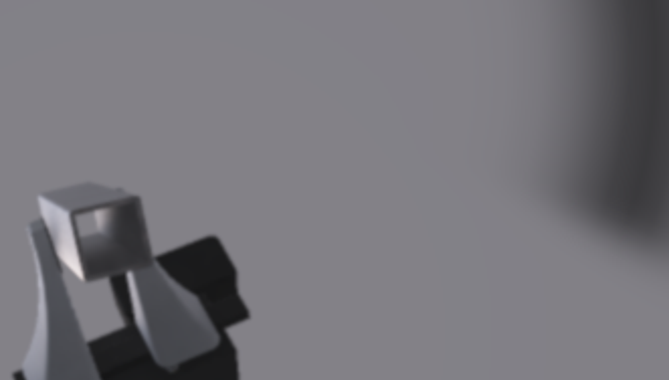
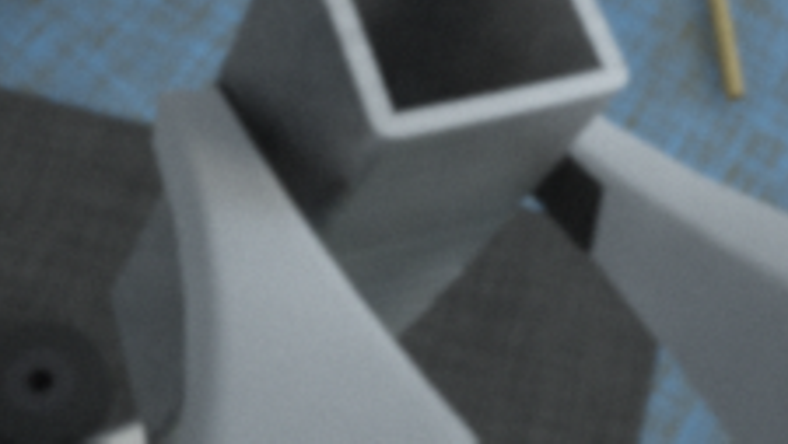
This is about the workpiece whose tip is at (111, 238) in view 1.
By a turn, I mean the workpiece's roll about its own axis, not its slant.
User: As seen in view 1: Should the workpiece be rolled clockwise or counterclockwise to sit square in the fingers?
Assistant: counterclockwise
